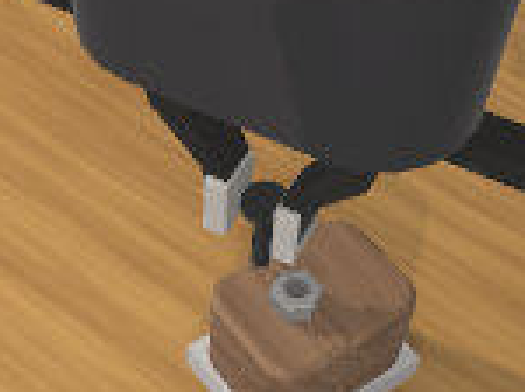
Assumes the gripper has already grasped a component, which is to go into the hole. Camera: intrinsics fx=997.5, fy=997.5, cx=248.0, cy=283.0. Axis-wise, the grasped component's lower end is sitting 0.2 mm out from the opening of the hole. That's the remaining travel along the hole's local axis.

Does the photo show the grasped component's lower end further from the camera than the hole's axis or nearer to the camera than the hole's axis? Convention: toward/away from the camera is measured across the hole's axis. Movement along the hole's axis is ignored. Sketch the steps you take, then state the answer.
Tip at (260, 261), hole at (296, 288)
Gap along the axis ≈ 0.2 mm
Pushed straight in, it lands at (260, 261)
Its miss has a component of 21.5 px further from the camera
Scale that way ≈ 3.26 px/mm
Offset = 21.5 / 3.26 = 6.6 mm
So: Further

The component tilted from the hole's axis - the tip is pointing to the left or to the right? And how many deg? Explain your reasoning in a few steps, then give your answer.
Tip at (260, 261)
20 mm back along its center line: (265, 207)
If it were straight, that would be at (265, 208)
The difference has a component of 0.1 px to the right
At about 4.32 px/mm, that's 0.1 / 4.32 = 0.0 mm
Its tail end leans asin(0.0 / 20) = 0° that way
So: 0°

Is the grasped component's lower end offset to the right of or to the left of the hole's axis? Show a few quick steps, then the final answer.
Tip at (260, 261), hole at (296, 288)
Gap along the axis ≈ 0.2 mm
Pushed straight in, it lands at (260, 261)
Its miss has a component of 39.7 px to the left
Scale that way ≈ 4.07 px/mm
Offset = 39.7 / 4.07 = 9.8 mm
So: Left

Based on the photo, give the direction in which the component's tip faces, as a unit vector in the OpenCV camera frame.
[-0.06, 0.61, 0.79]

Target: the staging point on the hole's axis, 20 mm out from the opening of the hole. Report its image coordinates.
(304, 236)

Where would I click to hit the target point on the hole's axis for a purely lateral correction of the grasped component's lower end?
(296, 287)
